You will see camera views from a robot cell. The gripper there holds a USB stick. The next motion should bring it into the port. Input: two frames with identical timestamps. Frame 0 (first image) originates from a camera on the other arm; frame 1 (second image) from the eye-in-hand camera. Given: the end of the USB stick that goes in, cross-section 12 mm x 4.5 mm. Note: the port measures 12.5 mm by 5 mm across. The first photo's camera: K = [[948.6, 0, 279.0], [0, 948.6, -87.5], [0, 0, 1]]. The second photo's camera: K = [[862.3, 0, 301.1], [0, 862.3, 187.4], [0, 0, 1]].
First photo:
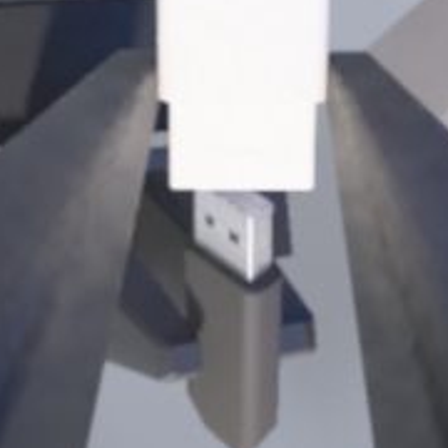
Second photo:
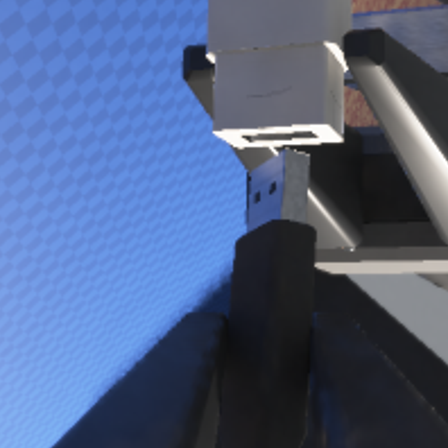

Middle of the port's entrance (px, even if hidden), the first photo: (242, 168)
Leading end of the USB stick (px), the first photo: (232, 190)
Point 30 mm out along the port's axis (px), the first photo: (241, 357)
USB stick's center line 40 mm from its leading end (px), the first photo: (231, 394)
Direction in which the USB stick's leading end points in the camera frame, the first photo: [0.02, -0.93, -0.36]
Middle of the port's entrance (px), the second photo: (279, 136)
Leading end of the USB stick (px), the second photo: (279, 162)
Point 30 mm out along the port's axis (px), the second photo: (276, 318)
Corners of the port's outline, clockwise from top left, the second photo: (238, 135), (311, 130), (319, 138), (248, 142)
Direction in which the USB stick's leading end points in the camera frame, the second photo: [0.06, -0.93, 0.35]
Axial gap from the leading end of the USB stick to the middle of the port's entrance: 5 mm
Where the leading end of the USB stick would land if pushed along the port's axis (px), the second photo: (280, 130)
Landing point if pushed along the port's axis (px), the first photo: (233, 156)

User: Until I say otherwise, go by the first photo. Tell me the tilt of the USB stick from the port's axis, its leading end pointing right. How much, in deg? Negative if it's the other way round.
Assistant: 0

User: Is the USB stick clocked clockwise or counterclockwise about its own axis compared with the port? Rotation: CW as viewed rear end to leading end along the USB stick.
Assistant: Counterclockwise

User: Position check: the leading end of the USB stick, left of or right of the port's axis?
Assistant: Left

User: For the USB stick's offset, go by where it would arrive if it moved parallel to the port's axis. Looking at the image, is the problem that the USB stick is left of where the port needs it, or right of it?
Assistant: It's left of it.

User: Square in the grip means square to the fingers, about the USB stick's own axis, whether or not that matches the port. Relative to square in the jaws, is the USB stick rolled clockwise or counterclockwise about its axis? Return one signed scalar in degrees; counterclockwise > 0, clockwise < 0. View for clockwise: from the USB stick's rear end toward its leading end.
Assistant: -28

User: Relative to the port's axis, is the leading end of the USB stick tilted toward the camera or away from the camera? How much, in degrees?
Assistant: Toward, 10°

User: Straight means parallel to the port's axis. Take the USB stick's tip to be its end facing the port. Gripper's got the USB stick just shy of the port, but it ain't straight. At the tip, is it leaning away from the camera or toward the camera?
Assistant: Toward

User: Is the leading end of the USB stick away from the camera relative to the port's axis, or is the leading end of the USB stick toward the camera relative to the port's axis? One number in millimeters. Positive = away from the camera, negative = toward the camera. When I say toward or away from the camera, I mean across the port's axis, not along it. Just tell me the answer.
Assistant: 4

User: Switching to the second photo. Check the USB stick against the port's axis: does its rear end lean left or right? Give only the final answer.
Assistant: Left

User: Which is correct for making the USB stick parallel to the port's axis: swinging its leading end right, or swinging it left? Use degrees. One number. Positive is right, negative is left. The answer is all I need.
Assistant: -3

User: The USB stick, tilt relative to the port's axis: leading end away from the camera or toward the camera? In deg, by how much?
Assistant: Away, 10°
